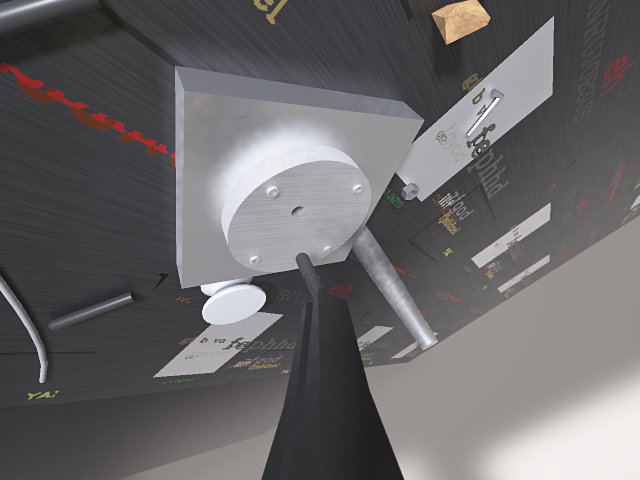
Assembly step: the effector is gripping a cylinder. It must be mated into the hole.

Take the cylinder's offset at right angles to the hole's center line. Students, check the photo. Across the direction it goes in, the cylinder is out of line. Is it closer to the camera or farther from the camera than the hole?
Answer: Farther
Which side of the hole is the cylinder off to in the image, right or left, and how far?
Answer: Left, 10.1 mm
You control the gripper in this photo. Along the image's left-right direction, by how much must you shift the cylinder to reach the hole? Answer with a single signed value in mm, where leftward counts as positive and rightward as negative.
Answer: -10.1 mm
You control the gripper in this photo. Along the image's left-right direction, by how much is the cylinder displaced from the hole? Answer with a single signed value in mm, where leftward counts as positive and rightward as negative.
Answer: +10.1 mm
